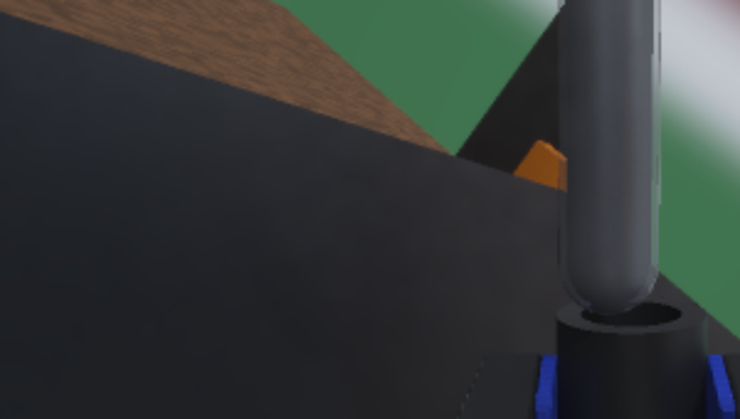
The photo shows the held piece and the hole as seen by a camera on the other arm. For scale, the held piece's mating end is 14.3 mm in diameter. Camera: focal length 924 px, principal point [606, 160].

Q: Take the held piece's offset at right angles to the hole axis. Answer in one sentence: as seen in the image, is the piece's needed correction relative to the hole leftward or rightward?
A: Its needed correction is rightward.
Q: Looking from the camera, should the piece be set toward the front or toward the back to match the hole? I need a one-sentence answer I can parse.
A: It should be set toward the back.
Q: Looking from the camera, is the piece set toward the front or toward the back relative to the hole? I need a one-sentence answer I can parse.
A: It is set toward the front.
